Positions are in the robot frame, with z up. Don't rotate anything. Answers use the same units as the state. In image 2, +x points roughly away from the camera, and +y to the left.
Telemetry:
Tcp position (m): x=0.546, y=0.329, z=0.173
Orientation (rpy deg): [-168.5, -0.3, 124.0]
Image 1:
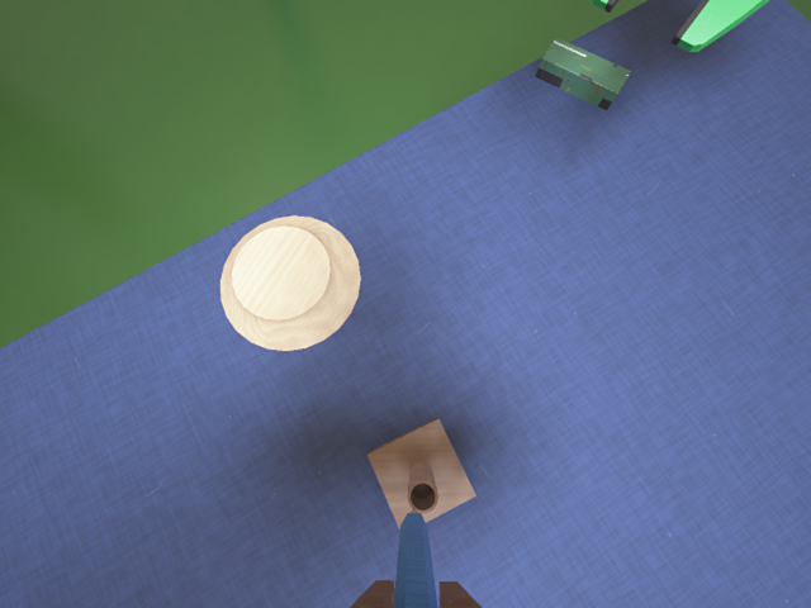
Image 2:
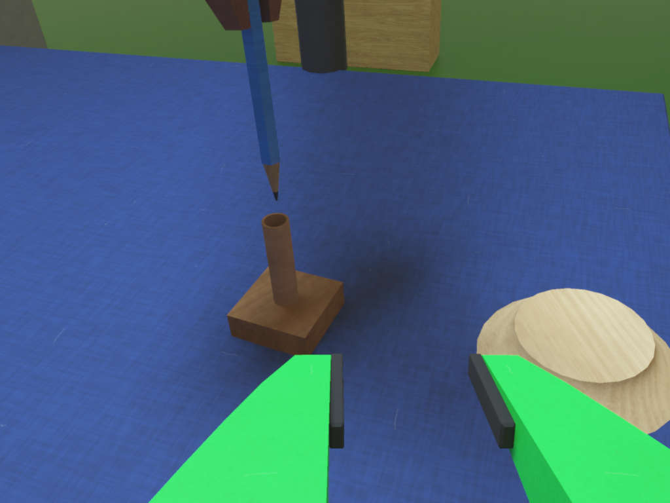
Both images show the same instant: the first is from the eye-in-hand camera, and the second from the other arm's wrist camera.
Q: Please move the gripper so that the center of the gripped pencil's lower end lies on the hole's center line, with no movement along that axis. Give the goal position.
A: x=0.541, y=0.331, z=0.173
